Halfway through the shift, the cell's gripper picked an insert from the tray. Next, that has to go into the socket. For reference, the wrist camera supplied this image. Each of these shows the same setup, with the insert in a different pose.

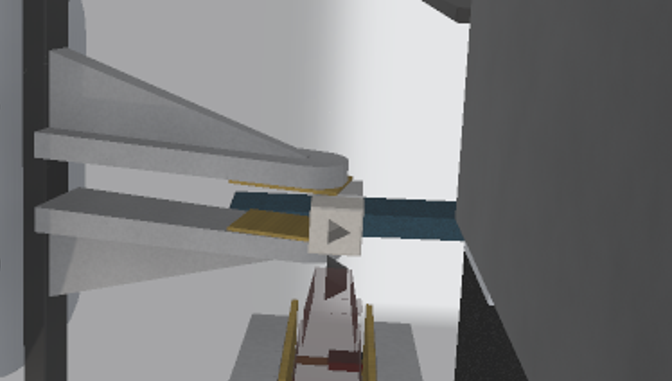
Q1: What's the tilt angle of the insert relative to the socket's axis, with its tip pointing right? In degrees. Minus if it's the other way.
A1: 0
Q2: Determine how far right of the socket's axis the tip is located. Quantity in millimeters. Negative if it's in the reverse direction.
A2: 0
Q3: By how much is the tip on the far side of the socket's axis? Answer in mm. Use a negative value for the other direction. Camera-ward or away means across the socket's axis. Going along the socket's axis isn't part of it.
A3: 0
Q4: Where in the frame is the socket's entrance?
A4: (335, 232)
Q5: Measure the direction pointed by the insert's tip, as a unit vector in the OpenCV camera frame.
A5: [0.03, -0.18, 0.98]
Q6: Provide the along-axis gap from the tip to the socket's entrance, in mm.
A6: 19 mm

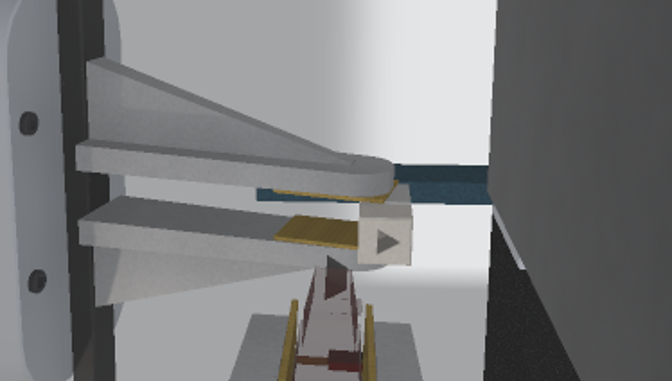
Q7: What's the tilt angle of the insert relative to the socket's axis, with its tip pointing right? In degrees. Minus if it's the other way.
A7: -1
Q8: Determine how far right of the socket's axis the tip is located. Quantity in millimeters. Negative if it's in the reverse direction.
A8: -9
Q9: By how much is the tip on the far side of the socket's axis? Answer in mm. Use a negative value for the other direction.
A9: -1
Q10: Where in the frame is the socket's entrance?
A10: (385, 242)
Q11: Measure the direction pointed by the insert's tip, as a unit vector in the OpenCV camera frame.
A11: [0.03, -0.18, 0.98]
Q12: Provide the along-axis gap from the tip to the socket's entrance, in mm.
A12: 16 mm

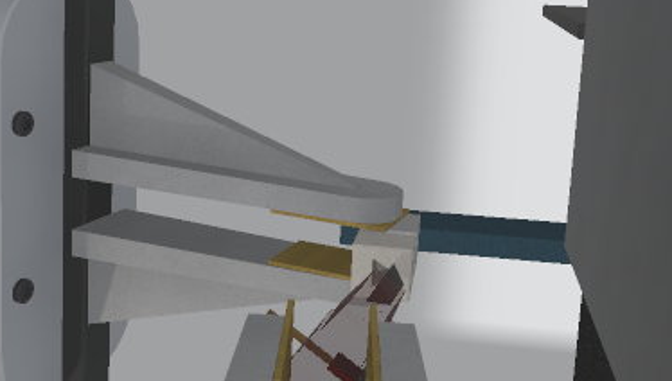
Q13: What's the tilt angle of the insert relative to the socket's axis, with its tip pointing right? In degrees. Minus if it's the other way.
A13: +8
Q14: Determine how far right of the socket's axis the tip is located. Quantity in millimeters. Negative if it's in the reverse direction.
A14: +2
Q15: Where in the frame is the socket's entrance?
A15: (380, 273)
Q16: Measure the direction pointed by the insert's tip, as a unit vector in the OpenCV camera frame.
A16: [0.29, -0.14, 0.95]
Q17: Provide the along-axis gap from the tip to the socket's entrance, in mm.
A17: 0 mm

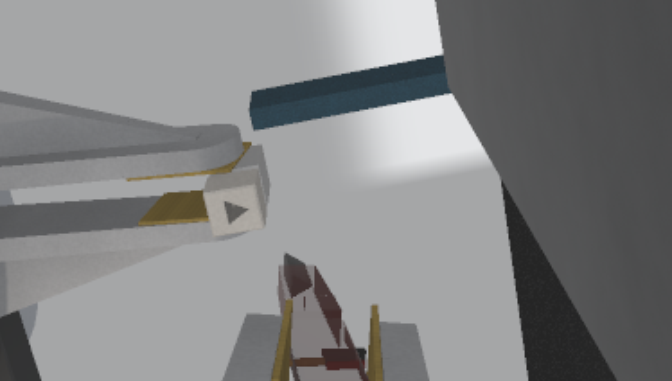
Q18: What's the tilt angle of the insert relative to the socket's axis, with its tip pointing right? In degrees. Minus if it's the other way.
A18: -8
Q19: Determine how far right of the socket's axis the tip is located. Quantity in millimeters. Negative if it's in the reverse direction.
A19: +11
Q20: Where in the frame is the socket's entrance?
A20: (233, 211)
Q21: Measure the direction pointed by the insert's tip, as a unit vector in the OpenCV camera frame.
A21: [-0.16, -0.20, 0.97]
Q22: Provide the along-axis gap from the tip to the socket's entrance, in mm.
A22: 20 mm

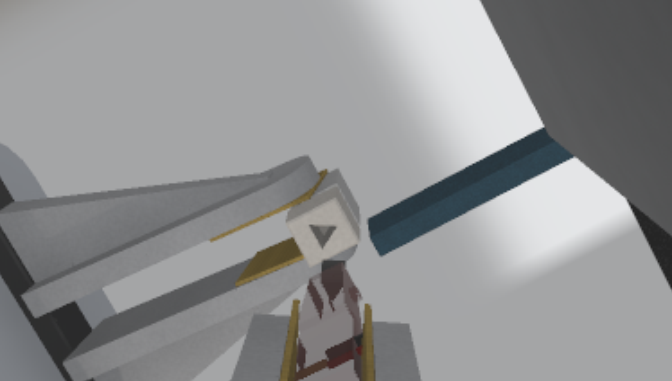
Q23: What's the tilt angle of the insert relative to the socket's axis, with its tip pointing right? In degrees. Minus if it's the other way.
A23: 0
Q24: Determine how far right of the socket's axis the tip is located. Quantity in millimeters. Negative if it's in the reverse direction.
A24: +2
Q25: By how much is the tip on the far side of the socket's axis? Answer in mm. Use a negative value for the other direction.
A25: +4
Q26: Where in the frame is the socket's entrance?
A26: (322, 233)
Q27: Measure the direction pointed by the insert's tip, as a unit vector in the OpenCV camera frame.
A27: [0.03, -0.18, 0.98]
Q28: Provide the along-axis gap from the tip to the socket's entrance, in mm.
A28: 6 mm

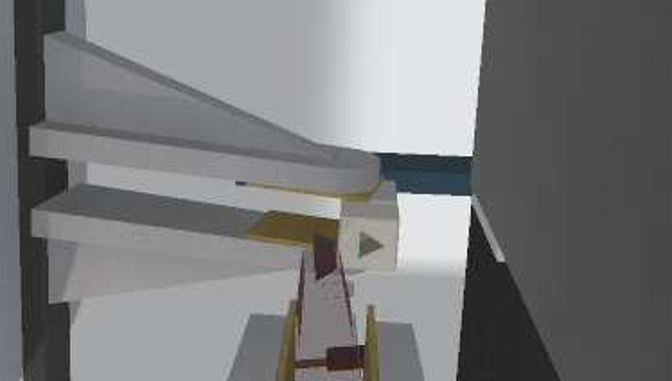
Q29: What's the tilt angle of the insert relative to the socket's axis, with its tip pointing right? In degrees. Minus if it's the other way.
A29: -4
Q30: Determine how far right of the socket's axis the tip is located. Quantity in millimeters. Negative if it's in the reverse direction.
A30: -8
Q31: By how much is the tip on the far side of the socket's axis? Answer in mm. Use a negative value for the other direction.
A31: 0
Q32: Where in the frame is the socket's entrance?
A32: (368, 245)
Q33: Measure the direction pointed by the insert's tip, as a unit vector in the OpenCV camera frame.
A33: [-0.02, -0.30, 0.95]
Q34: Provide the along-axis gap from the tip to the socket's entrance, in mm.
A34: 0 mm

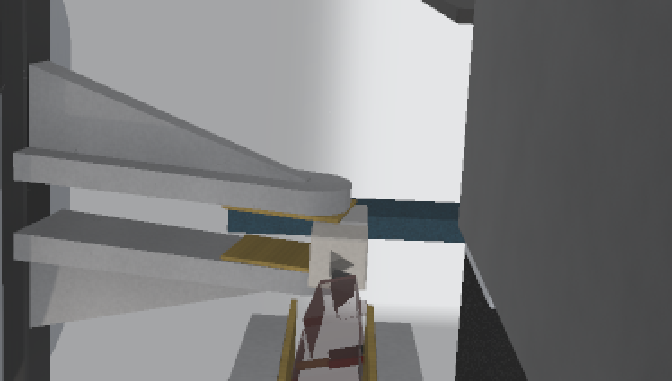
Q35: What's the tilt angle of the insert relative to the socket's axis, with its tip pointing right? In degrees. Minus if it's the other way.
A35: +2
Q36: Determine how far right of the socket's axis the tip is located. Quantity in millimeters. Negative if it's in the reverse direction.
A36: +1
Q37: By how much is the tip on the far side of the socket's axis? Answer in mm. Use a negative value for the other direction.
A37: +1
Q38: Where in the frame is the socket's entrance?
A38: (338, 264)
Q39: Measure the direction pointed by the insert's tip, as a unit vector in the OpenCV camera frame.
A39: [0.07, -0.12, 0.99]
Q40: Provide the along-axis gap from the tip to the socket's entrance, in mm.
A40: 4 mm
